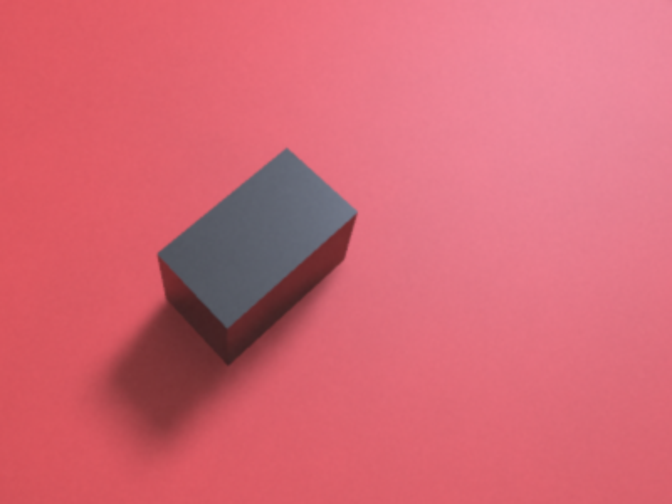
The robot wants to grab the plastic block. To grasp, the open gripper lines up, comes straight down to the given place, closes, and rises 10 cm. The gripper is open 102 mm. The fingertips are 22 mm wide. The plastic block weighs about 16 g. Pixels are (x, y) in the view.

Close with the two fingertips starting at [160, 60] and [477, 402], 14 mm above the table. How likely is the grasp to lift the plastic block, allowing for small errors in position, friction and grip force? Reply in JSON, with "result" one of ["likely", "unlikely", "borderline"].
{"result": "likely"}
